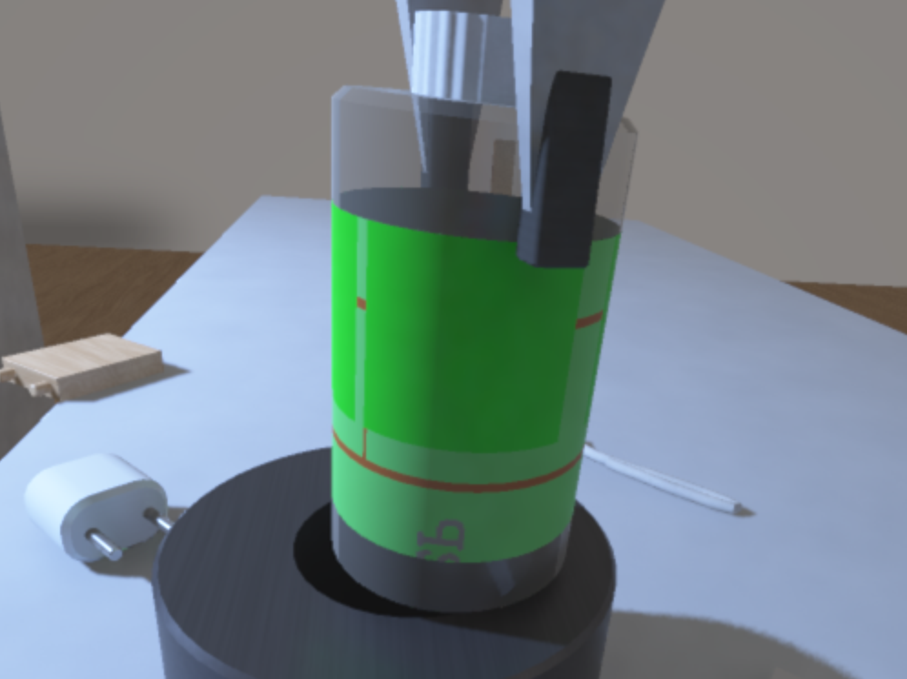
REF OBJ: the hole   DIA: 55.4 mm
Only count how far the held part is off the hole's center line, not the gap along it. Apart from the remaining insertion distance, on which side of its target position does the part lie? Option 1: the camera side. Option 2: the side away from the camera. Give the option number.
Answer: 1
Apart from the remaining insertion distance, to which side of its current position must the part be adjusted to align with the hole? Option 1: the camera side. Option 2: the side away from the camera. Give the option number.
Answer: 2
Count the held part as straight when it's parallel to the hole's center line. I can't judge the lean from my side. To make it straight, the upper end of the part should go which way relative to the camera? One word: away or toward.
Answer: away
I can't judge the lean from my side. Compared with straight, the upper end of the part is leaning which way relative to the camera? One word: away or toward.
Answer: toward
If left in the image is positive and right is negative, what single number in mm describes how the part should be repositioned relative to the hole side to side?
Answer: +8.2 mm
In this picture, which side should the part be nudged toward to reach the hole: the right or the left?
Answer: It should be nudged toward the left.
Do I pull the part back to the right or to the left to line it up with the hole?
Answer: left
